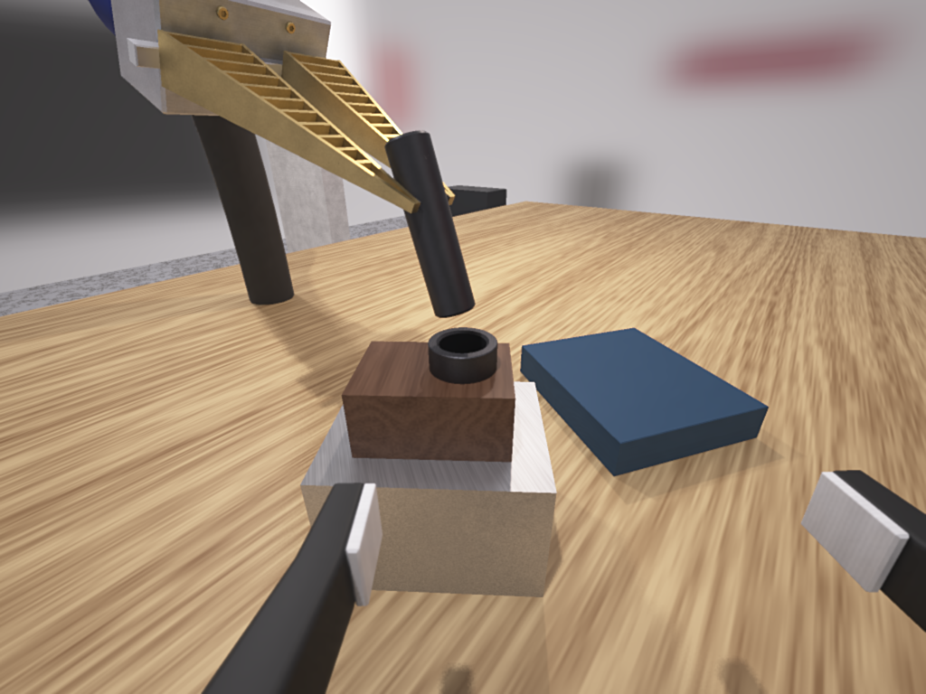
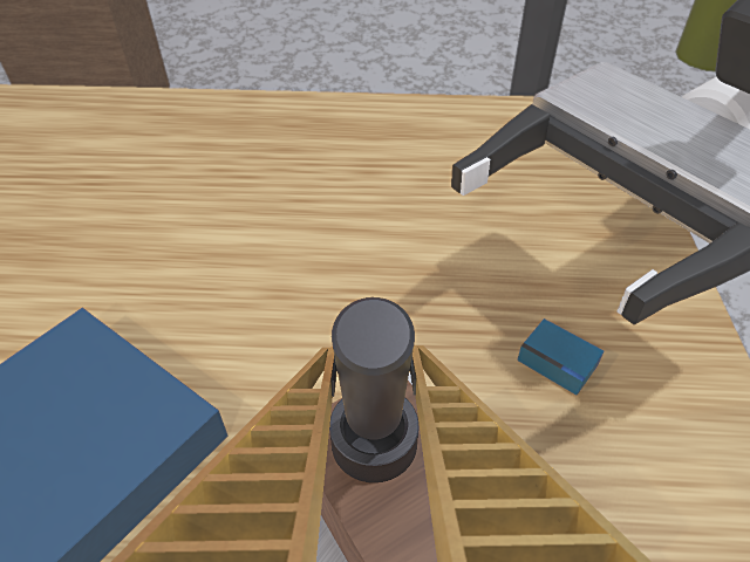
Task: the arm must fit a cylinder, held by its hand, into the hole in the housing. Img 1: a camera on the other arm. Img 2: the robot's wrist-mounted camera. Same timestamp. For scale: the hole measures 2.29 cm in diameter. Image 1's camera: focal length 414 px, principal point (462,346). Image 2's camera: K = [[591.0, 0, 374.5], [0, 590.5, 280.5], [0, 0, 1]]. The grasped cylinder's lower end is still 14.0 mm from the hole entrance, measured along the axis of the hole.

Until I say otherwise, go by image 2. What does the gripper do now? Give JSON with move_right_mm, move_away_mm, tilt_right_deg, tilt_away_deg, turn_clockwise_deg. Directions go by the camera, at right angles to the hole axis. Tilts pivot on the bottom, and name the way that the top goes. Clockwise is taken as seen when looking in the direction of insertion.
{"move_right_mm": 0.1, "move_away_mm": 3.7, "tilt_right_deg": 0, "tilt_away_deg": 18, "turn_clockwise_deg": 0}

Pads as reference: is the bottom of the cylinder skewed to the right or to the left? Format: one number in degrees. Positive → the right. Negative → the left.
0
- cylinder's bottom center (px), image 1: (455,312)
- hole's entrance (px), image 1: (462,341)
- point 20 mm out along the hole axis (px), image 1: (462,301)
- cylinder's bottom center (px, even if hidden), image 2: (373,411)
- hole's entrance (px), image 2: (374,423)
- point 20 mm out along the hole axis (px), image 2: (373,393)
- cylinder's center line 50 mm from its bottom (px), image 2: (373,367)
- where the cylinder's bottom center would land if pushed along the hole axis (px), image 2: (374,432)
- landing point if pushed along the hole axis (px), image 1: (456,339)

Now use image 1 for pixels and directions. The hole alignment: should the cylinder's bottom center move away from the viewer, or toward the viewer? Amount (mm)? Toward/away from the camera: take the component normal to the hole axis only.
toward, 2.2 mm

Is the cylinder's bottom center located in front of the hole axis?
no
